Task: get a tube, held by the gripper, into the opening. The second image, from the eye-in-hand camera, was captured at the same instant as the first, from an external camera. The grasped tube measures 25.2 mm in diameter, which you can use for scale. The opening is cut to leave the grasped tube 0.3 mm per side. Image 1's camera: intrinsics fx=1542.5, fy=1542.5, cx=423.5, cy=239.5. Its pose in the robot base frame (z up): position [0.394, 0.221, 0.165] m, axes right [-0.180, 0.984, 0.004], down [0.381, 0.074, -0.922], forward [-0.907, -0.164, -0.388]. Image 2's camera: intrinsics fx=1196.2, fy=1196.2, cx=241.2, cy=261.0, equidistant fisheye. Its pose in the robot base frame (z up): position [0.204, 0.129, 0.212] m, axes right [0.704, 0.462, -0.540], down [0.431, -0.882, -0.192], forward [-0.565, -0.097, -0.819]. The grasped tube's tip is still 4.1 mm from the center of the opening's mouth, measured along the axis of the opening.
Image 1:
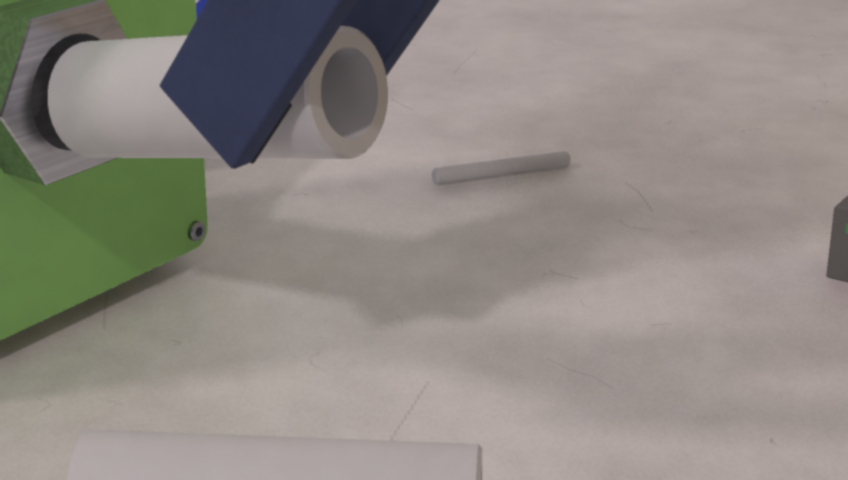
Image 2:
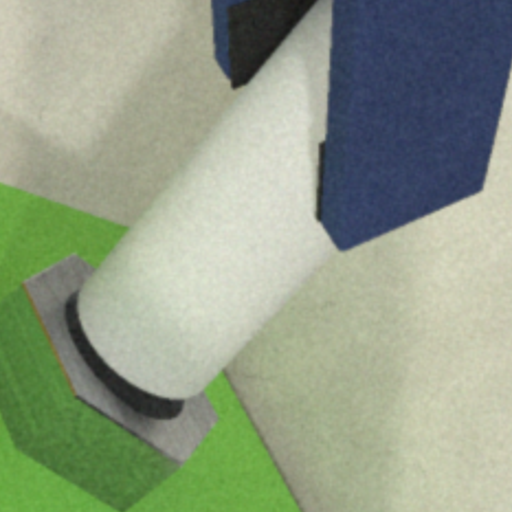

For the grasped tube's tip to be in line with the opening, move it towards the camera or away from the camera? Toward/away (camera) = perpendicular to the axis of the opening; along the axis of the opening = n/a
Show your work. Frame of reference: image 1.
Image 1: tip at [93, 99], opening at [76, 92]
Image 2: tip at [145, 334], opening at [125, 353]
Let g be the gap along the axis, d the offset away from image 1's camera, and s the offset downward in image 1
s ≈ 0.7 mm
In image 1 it looks 3.8 mm out along the axis: 0.7 g + 0.71 d = 3.8
In image 2 it looks -0.2 mm across the axis (down is positive): -0.57 d + 0.82 s = -0.2
Solving: g = 4.1 mm, d = 1.4 mm
Final answer: Towards
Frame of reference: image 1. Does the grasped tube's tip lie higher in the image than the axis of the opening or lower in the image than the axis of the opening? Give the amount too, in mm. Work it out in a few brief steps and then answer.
Tip at [93, 99], opening at [76, 92]
Gap along the axis ≈ 4.1 mm
Pushed straight in, it lands at [80, 96]
Its miss has a component of 3.1 px down in the image
Scale that way ≈ 4.58 px/mm
Offset = 3.1 / 4.58 = 0.7 mm
Final answer: Lower, 0.7 mm
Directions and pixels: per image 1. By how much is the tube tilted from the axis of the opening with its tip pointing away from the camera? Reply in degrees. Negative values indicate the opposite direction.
5
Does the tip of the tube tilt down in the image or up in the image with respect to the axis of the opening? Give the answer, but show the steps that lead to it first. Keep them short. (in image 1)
Tip at [93, 99]
50 mm back along its center line: [264, 95]
If it were straight, that would be at [269, 143]
The difference has a component of 46.0 px up in the image
At about 5.02 px/mm, that's 46.0 / 5.02 = 9.2 mm
Its rear end leans asin(9.2 / 50) = 11° that way, so its tip points down in the image
Final answer: Down
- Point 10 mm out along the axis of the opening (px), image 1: [109, 100]
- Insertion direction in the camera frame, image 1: [-0.82, -0.23, 0.53]
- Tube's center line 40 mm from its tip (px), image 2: [299, 160]
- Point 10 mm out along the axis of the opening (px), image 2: [169, 315]
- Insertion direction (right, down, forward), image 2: [-0.71, 0.62, 0.32]
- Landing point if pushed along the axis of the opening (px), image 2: [128, 350]
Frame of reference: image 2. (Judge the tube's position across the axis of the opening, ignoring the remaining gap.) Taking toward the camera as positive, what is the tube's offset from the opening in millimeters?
-1.4 mm
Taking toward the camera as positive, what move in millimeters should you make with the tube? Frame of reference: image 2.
1.4 mm
